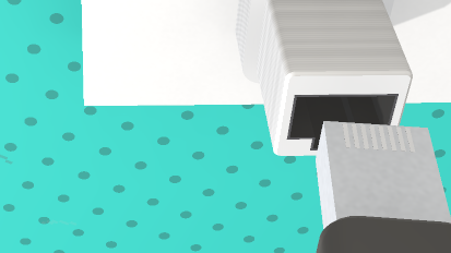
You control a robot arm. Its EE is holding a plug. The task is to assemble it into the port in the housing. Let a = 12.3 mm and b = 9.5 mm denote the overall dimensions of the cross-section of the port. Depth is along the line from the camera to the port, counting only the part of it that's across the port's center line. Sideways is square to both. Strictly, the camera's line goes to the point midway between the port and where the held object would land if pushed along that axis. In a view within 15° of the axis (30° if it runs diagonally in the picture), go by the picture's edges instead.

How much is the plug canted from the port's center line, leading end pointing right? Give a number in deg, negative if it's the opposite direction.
+5.8
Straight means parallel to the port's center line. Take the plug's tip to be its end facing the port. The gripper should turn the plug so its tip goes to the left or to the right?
So the tip goes to the left.
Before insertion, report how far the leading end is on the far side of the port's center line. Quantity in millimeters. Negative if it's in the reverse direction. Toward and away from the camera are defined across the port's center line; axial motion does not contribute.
-4.4
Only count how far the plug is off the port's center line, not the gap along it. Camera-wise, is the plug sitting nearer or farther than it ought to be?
nearer
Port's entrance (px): (341, 116)
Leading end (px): (370, 142)
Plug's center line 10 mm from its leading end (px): (383, 214)
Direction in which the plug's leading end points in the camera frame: [0.08, -0.60, 0.80]
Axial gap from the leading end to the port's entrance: 8.7 mm
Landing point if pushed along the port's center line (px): (352, 88)
